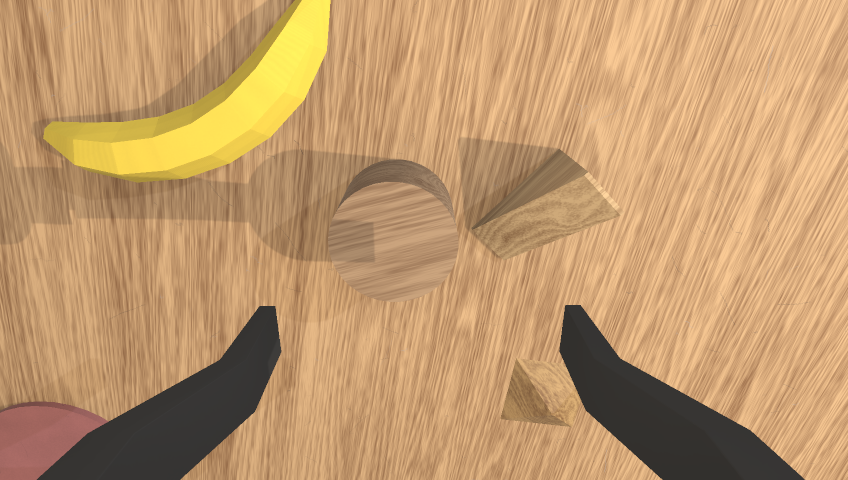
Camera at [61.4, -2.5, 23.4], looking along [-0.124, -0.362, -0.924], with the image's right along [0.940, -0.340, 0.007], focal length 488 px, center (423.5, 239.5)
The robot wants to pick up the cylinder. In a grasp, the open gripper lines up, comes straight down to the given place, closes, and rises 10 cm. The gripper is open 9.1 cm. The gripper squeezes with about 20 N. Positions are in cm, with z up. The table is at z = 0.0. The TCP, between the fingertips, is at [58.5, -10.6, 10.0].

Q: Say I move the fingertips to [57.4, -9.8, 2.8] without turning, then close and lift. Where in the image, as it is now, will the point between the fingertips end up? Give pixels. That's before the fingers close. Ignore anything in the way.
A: [392, 233]

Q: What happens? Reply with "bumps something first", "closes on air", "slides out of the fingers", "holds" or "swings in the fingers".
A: holds

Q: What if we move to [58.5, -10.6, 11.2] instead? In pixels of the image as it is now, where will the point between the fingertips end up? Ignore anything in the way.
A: [420, 351]

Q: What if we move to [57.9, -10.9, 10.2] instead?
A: [407, 346]

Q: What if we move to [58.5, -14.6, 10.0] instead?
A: [459, 420]

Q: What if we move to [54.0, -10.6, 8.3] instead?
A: [306, 338]

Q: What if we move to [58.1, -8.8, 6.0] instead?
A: [394, 237]

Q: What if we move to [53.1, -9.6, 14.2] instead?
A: [201, 453]

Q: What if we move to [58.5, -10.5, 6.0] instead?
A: [419, 271]

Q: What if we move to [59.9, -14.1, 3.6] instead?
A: [474, 303]
